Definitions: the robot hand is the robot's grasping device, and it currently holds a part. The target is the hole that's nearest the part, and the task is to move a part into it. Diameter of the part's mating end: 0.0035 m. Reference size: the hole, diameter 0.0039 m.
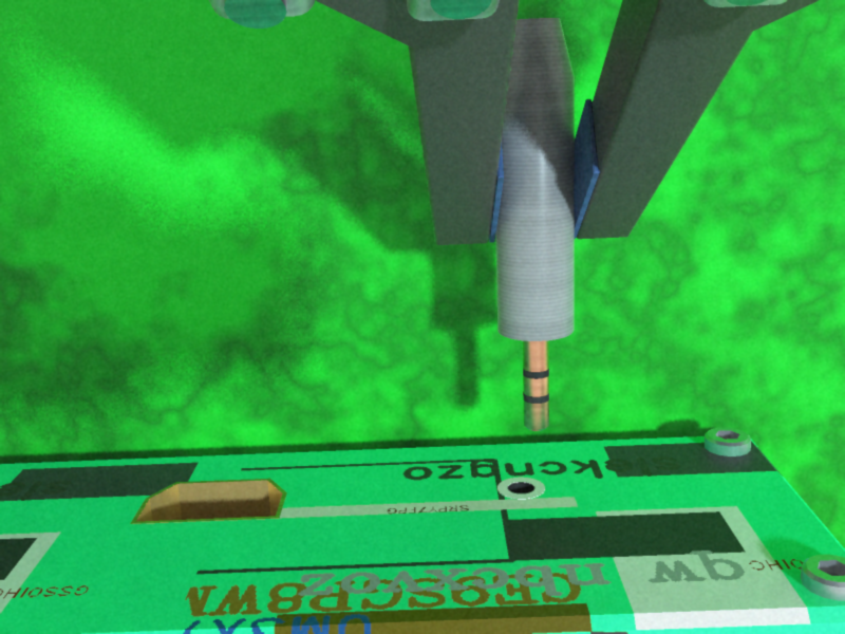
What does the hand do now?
Move the part 2 mm to the left and 1 mm away from the viewer. Then slide it straight in.
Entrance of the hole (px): (521, 488)
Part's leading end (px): (536, 427)
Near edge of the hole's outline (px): (521, 494)
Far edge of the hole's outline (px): (521, 481)
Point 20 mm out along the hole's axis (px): (519, 353)
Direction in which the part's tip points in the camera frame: [0.04, 0.96, 0.27]
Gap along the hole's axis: 10 mm
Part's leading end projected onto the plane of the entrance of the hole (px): (537, 492)
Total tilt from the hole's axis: 0 degrees
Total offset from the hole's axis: 3 mm
